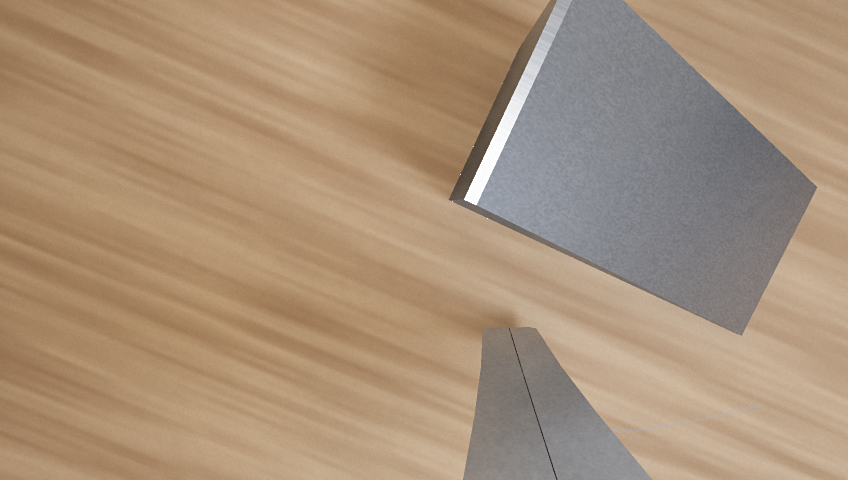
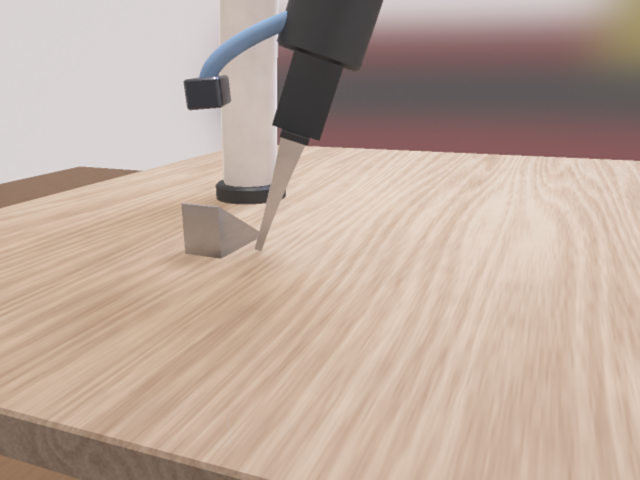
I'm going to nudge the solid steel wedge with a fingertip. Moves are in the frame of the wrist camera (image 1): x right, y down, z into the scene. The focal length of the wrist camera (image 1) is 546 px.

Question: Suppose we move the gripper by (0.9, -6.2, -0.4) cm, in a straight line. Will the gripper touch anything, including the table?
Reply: Yes

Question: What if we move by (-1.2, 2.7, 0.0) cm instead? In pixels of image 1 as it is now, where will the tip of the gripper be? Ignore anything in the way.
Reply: (455, 450)

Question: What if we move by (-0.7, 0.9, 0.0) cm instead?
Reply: (477, 373)
